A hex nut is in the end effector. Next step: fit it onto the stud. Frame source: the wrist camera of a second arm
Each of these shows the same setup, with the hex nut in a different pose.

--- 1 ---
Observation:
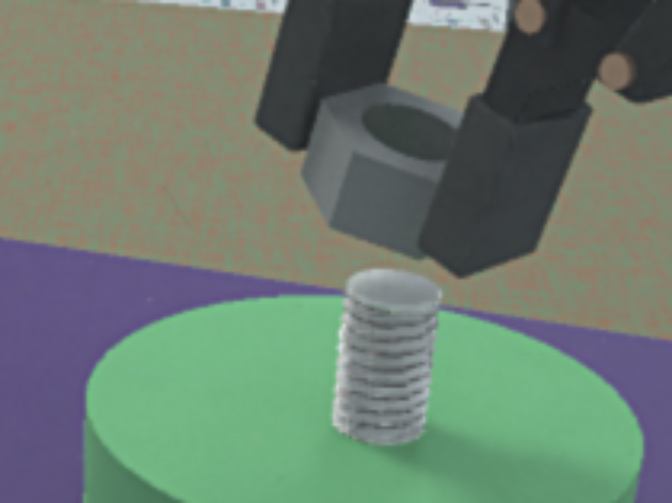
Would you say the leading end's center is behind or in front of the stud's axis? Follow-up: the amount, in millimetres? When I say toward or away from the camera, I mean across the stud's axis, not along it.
behind, 2.5 mm

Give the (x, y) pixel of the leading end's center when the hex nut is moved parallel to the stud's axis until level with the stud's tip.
(380, 279)

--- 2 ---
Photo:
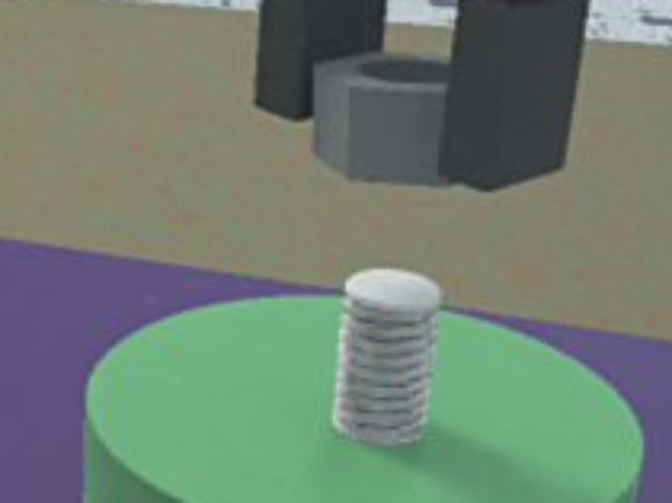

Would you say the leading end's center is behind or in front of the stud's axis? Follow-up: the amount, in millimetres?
in front, 4.8 mm

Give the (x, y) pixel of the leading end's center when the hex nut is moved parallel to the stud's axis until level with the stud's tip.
(393, 298)

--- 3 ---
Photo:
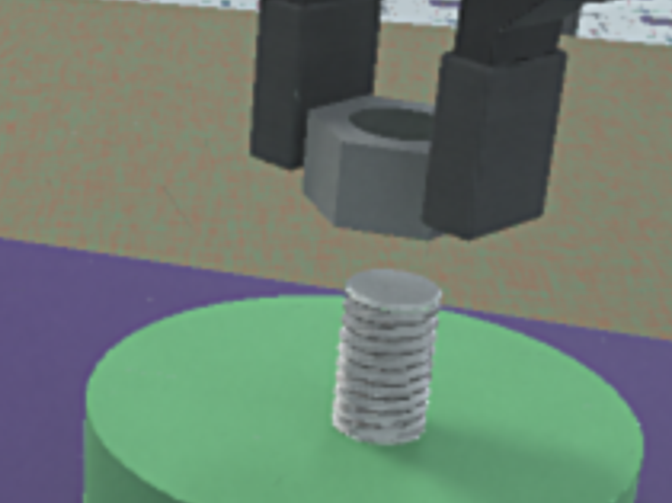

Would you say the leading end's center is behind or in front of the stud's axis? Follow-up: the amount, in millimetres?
behind, 4.1 mm

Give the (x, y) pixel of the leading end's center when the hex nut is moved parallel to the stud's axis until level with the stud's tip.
(385, 276)

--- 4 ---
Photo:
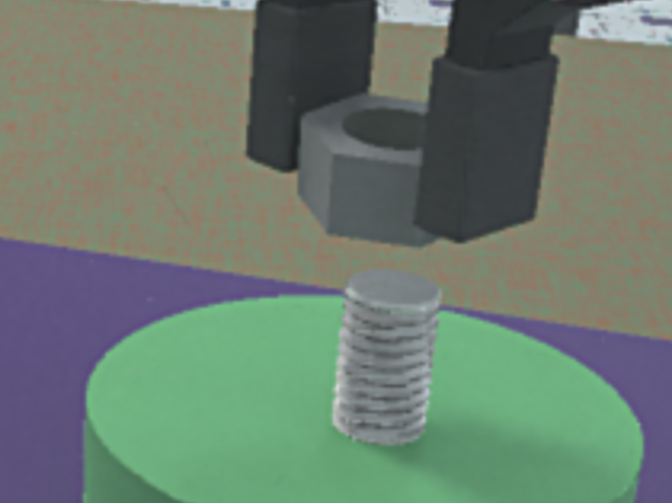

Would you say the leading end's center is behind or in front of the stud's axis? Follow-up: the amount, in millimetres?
behind, 7.3 mm

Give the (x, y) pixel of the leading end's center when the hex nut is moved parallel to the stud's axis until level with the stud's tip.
(380, 268)

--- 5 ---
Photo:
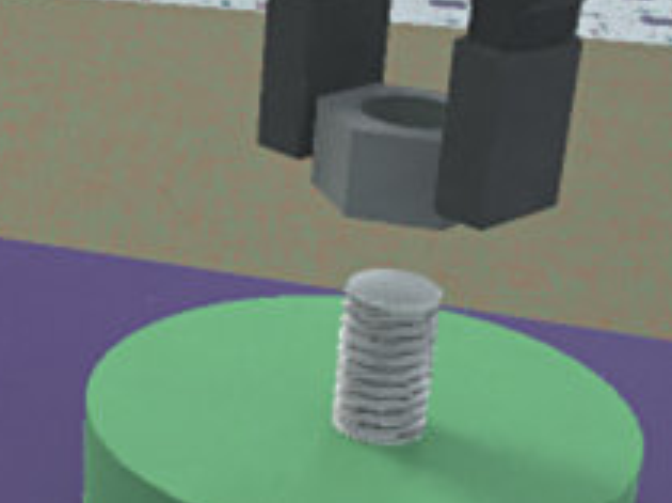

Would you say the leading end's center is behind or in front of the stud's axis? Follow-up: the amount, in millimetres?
0.0 mm

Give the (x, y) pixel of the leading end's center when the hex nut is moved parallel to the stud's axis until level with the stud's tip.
(393, 286)

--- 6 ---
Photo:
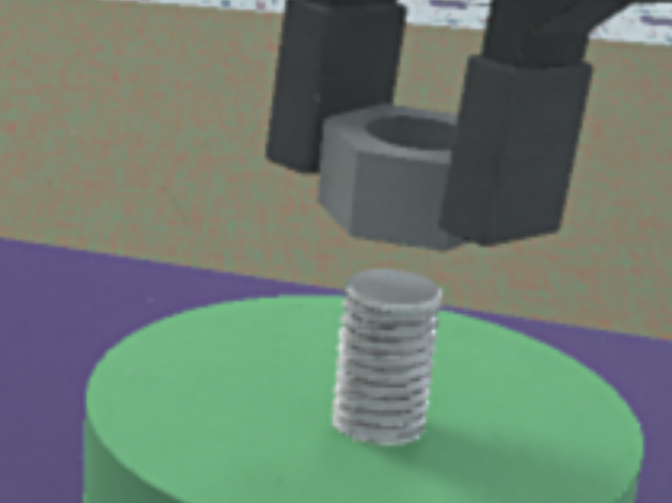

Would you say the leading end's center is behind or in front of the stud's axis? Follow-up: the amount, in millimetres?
behind, 1.2 mm

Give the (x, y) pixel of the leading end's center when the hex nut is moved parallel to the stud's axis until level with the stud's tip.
(401, 284)

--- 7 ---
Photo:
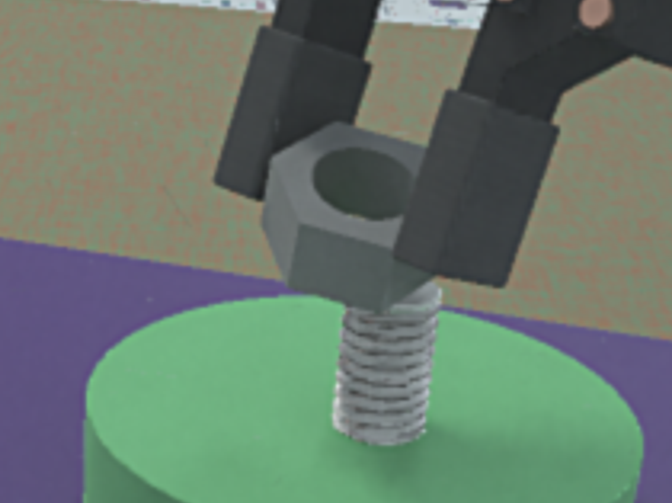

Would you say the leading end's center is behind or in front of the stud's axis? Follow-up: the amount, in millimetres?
behind, 0.2 mm

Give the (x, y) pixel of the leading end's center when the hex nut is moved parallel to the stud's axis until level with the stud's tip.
(347, 281)
